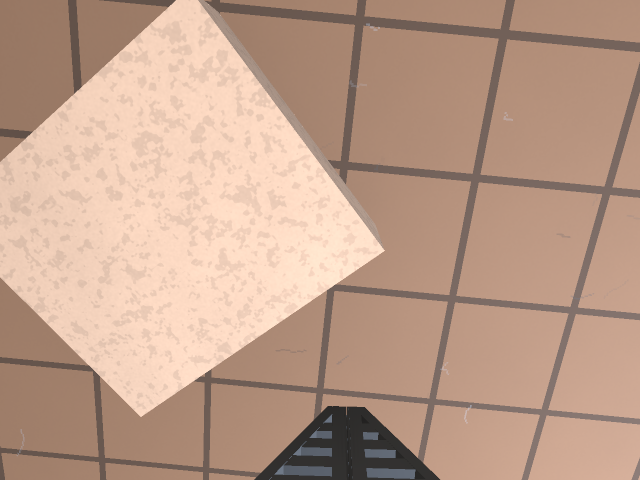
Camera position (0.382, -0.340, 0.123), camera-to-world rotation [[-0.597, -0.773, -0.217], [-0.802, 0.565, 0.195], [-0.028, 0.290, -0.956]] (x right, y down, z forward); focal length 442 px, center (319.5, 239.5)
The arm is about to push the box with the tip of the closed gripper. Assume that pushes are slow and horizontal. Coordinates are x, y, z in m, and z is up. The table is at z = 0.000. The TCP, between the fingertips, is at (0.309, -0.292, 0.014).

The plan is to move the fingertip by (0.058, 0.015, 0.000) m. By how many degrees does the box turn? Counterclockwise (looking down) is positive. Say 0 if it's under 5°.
-24

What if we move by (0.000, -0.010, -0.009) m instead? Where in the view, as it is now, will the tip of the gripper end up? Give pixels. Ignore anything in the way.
(372, 380)
